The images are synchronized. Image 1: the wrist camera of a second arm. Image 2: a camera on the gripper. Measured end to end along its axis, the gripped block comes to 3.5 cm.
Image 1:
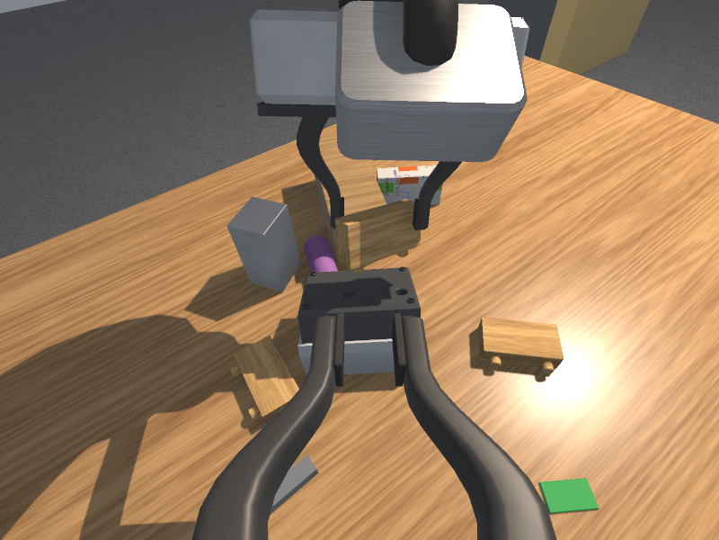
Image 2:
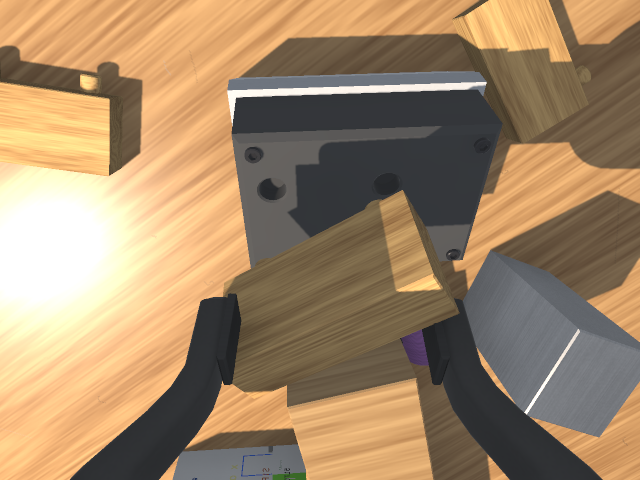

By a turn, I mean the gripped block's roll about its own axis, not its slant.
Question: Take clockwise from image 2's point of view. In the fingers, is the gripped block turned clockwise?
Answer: no
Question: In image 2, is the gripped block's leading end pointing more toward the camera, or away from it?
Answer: away
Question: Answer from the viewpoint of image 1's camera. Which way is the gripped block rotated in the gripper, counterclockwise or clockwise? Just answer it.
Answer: counterclockwise
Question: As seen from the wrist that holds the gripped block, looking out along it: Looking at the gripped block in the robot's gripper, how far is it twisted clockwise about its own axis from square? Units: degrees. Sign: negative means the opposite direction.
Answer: -32
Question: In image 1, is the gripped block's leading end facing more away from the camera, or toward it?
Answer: away
